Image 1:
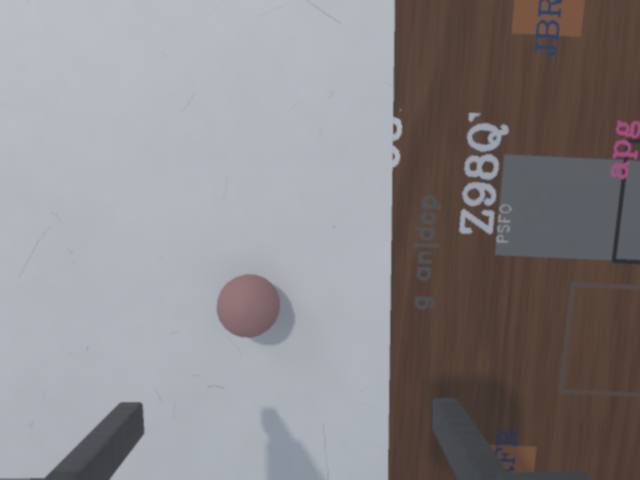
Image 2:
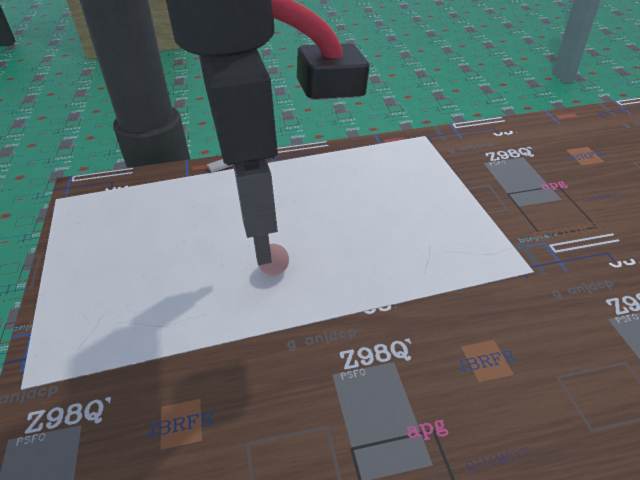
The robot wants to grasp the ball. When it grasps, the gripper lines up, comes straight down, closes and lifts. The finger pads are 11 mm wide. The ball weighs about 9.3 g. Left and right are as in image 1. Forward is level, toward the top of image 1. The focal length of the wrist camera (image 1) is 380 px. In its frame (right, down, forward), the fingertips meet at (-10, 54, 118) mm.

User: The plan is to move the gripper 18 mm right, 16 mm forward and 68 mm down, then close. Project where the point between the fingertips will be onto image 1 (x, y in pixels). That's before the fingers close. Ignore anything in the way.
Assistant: (336, 304)

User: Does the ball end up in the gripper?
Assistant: No.

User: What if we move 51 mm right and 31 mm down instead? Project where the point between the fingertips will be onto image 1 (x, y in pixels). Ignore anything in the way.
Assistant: (424, 370)

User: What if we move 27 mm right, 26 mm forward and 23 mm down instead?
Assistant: (366, 311)

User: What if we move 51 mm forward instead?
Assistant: (287, 253)

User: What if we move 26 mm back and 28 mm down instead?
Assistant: (294, 437)
